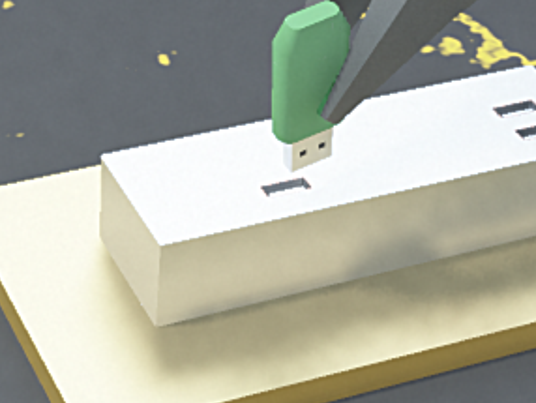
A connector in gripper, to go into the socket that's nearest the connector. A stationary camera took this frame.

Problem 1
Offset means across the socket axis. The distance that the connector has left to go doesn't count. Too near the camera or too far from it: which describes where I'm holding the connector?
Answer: Too near the camera.
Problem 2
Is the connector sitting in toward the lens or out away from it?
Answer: in
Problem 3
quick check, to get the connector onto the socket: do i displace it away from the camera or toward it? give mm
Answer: away from the camera, 2.1 mm
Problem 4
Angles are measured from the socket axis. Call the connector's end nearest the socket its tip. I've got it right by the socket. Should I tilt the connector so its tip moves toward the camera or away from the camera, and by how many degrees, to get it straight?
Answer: Tip toward the camera, 11°
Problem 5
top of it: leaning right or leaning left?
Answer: left
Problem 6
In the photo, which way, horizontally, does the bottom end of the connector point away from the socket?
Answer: Right
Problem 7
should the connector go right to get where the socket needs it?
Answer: no
